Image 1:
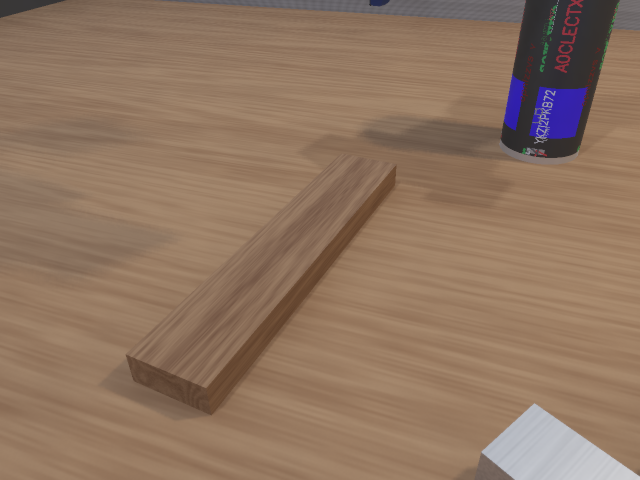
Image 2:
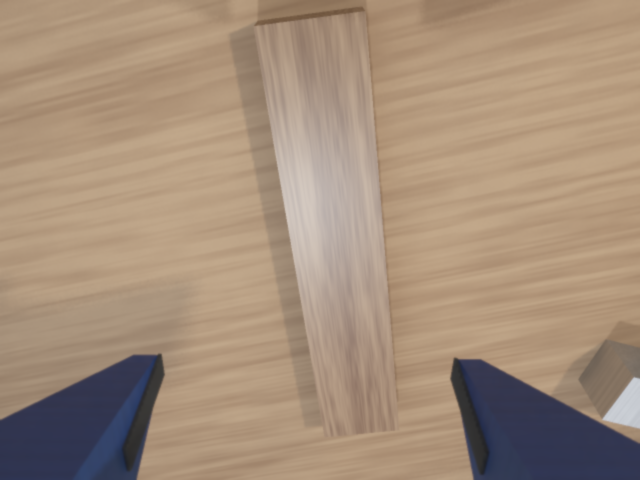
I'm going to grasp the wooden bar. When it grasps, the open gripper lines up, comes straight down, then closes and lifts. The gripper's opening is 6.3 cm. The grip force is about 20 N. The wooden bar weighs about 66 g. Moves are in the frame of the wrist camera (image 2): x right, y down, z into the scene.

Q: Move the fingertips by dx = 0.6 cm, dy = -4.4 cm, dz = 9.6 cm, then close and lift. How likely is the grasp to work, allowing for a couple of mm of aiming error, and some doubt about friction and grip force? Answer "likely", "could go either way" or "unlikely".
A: could go either way
